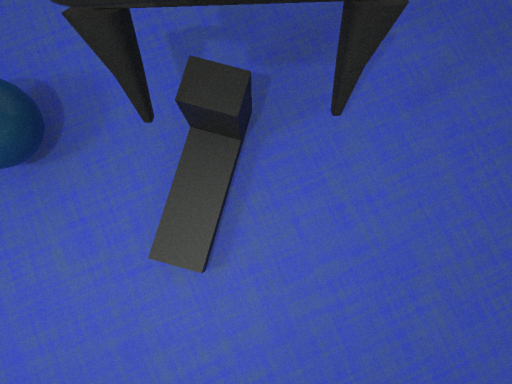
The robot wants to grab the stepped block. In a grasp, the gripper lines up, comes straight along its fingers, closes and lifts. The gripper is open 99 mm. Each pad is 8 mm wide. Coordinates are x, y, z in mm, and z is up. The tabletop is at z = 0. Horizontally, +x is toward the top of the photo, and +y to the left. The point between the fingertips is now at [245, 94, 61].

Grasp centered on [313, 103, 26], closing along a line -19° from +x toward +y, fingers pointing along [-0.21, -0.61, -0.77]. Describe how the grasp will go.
A finger hits the stepped block on the way in.
